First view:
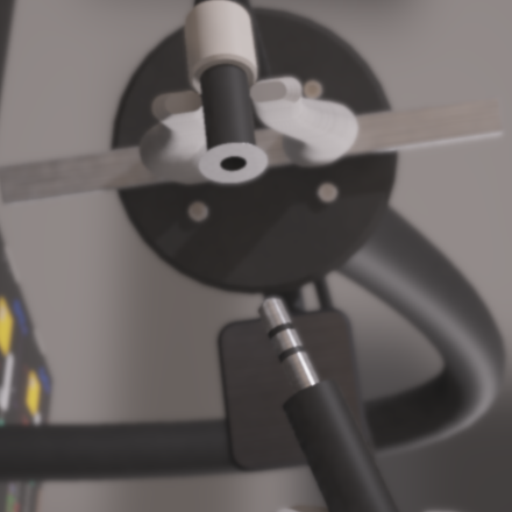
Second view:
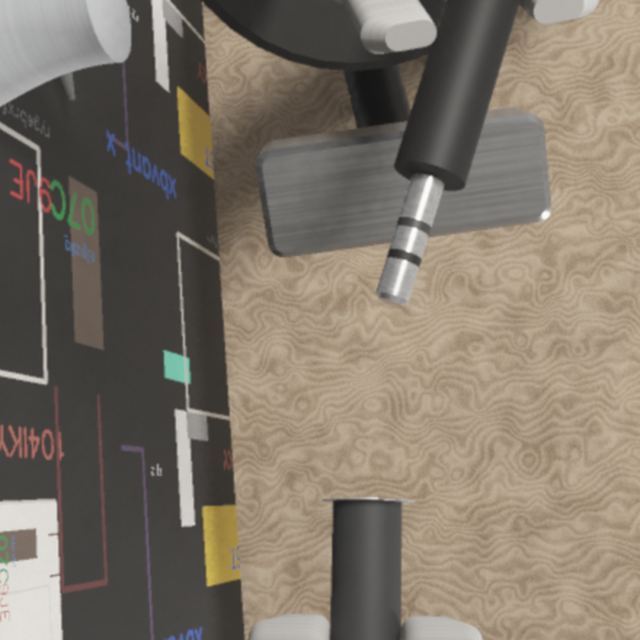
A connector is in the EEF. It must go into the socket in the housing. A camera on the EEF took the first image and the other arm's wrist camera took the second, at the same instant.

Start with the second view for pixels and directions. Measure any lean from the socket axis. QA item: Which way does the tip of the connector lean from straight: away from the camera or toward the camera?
The tip leans 2.3° away from the camera.

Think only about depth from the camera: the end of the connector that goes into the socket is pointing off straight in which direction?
Away from the camera

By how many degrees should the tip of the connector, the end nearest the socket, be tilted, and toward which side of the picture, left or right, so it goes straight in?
16.1° to the right

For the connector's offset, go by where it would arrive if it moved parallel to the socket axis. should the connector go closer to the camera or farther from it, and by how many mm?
farther from the camera, 5.1 mm

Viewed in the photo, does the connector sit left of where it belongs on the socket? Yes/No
No

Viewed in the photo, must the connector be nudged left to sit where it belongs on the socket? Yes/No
Yes
